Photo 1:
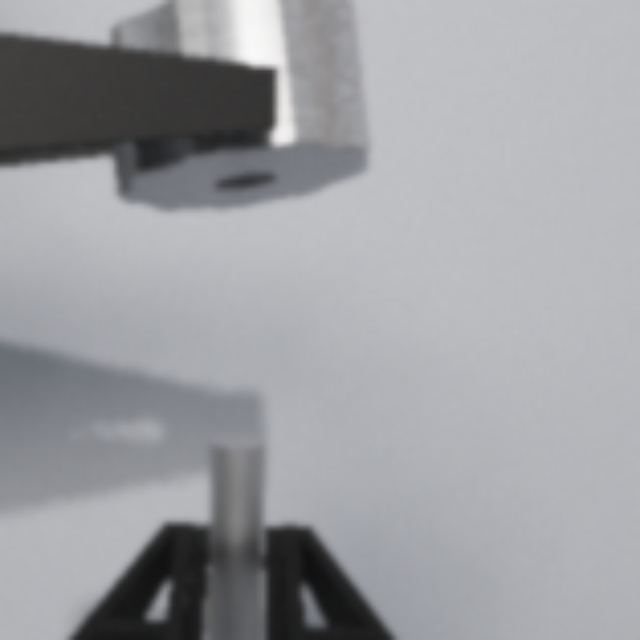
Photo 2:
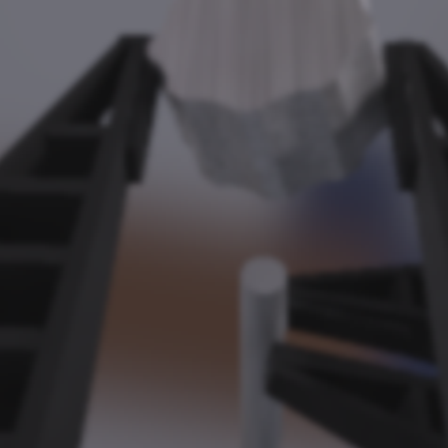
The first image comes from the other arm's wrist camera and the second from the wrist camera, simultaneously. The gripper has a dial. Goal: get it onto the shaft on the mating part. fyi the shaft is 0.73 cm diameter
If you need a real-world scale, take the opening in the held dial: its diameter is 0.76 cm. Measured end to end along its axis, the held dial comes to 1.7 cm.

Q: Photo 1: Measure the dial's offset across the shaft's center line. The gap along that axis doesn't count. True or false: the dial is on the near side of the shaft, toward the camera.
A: True

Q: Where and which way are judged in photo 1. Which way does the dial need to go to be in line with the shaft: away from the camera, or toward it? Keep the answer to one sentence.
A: It needs to go away from the camera.

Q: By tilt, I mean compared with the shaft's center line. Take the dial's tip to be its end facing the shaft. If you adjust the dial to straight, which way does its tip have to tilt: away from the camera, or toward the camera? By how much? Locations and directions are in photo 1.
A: Away from the camera, 13 degrees

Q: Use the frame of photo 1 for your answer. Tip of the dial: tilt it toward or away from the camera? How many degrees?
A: Away, 13°

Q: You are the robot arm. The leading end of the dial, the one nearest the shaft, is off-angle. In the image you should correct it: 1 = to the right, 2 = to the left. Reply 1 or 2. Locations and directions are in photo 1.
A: 2

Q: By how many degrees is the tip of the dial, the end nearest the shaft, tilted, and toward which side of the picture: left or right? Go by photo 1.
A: 8° to the right
